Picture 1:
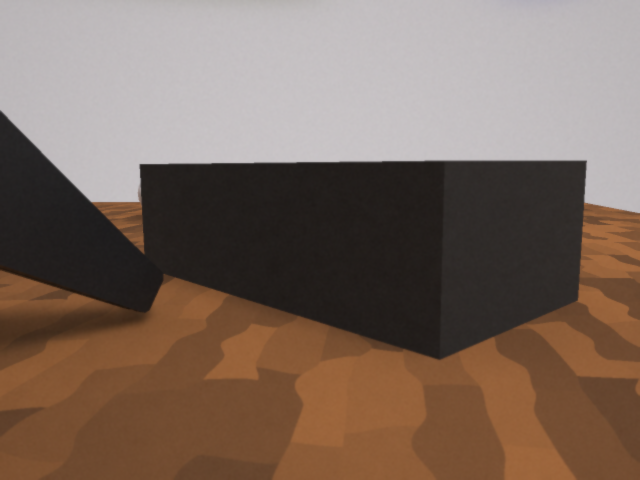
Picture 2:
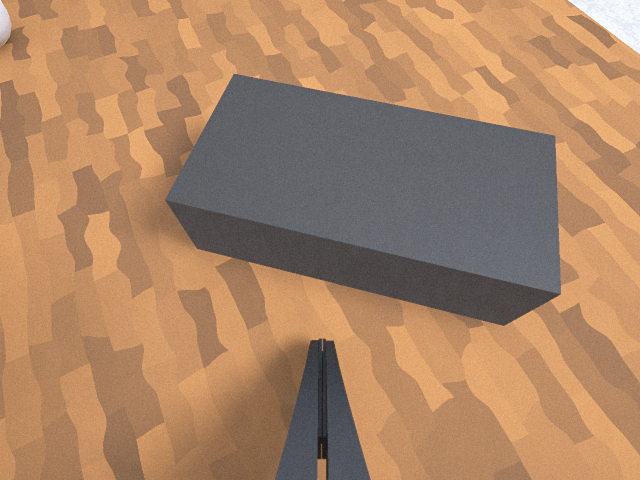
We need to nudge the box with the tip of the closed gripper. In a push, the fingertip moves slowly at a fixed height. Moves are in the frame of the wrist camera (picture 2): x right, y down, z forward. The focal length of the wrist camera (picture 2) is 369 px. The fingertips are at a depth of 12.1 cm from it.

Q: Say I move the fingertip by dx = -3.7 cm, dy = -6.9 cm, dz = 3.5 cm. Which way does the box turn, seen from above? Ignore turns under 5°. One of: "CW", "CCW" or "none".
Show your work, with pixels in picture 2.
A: The push goes from (321, 348) to (234, 161).
In picture 2, it goes mostly up.
The center of mass is at (364, 195). Projected to the push's height, it's at (361, 212).
The push's line passes left of the center of mass.
Pushing up, left of the center of mass, turns it clockwise.
Answer: CW

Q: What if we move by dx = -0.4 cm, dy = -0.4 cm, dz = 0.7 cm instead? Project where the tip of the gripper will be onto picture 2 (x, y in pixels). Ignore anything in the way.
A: (310, 332)
